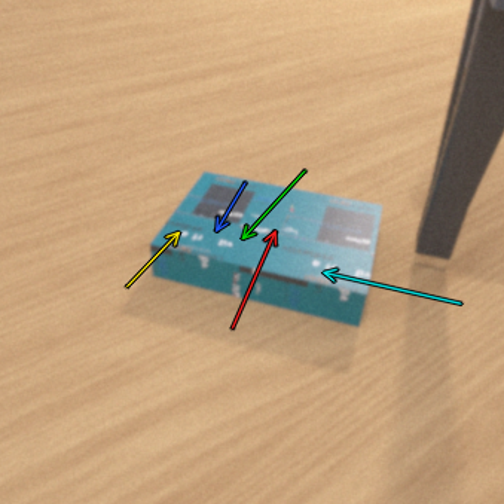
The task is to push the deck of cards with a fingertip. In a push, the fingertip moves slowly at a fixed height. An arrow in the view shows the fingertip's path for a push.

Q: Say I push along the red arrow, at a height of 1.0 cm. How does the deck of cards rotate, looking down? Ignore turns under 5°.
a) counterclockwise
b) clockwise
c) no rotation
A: c
